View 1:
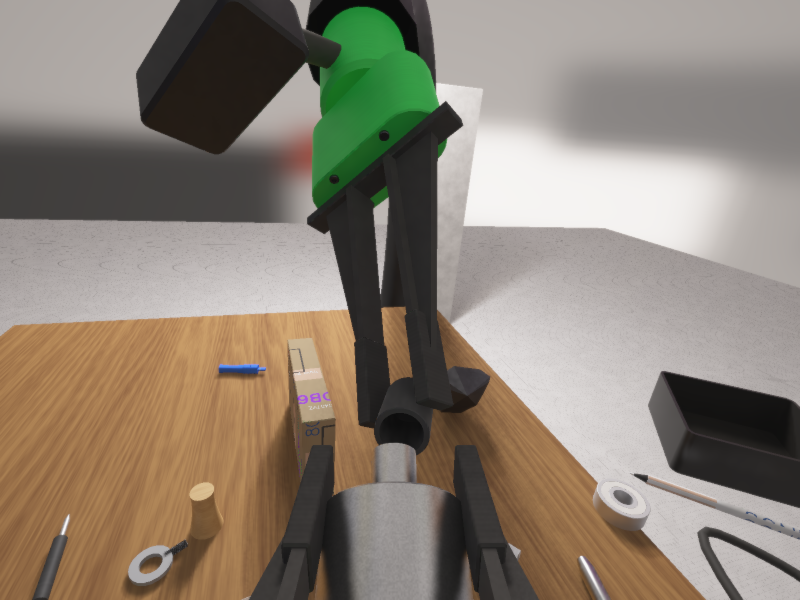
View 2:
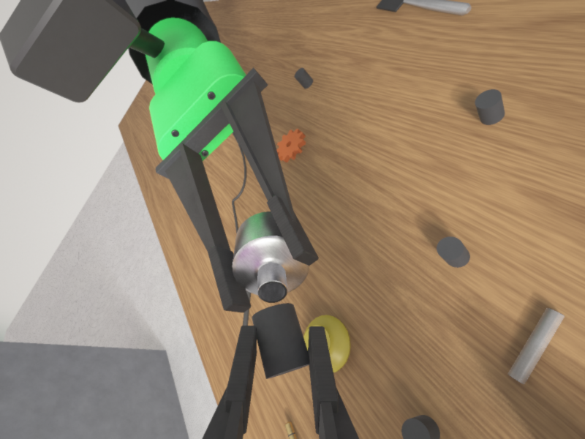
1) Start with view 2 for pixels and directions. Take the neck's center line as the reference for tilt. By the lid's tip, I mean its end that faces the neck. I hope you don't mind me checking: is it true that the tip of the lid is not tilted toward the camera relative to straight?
No

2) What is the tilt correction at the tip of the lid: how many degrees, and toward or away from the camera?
30° away from the camera

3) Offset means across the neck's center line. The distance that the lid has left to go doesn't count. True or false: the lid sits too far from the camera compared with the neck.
True

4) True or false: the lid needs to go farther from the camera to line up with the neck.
False

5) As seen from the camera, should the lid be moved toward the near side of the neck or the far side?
near

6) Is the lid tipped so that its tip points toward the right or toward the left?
Its tip points toward the left.
